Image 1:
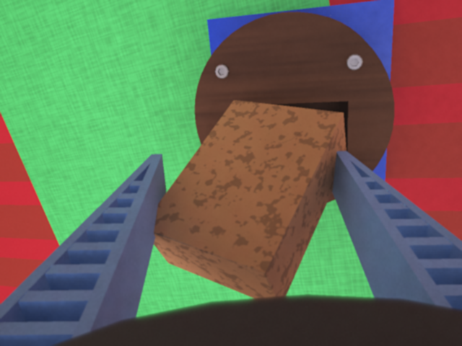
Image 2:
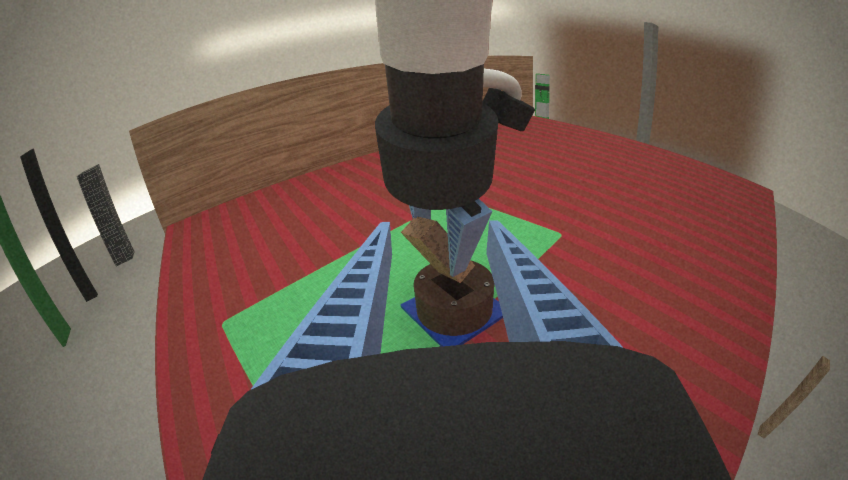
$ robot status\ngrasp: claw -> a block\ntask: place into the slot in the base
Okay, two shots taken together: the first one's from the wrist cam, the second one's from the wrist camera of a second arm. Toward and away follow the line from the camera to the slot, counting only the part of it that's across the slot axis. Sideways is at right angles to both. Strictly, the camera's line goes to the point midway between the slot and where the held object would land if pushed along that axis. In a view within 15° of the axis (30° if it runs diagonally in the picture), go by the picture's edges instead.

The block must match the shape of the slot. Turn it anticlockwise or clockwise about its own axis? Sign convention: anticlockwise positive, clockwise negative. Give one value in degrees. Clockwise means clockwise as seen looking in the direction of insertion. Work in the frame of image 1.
0.9
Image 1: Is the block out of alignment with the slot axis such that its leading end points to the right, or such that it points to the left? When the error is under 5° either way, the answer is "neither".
neither
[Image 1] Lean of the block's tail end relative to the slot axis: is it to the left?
Yes
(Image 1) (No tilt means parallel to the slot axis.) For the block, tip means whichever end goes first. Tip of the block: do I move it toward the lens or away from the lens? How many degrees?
Away from the lens, 33.1°
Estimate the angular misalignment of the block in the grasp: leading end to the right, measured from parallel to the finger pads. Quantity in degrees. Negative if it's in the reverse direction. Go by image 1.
28.3
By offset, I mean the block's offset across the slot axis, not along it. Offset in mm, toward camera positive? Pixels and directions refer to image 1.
5.1 mm
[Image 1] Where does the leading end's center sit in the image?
(289, 128)
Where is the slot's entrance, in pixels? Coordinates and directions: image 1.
(294, 130)
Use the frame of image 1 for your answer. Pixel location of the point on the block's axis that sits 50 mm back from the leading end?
(227, 234)
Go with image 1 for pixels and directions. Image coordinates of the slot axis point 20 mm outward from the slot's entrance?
(288, 143)
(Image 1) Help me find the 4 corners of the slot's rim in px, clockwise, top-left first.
(243, 105), (348, 101), (347, 155), (247, 155)
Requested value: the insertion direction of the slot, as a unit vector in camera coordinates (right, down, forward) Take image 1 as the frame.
[0.27, -0.36, 0.89]
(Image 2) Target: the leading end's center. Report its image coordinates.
(456, 269)
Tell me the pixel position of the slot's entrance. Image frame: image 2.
(451, 284)
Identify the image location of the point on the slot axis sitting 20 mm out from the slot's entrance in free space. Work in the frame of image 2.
(451, 269)
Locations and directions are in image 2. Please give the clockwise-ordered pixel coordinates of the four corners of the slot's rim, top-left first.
(430, 279), (447, 270), (474, 290), (456, 300)
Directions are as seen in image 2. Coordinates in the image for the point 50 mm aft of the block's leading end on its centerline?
(425, 235)
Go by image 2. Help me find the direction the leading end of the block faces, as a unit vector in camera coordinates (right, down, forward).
[0.61, 0.66, 0.43]
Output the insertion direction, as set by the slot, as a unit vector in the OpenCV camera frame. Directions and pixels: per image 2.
[0.07, 0.85, 0.52]
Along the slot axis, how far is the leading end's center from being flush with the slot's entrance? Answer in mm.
17.6 mm
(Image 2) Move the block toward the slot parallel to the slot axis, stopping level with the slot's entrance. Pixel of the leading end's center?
(456, 282)
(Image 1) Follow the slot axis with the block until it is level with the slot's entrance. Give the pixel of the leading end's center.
(295, 117)
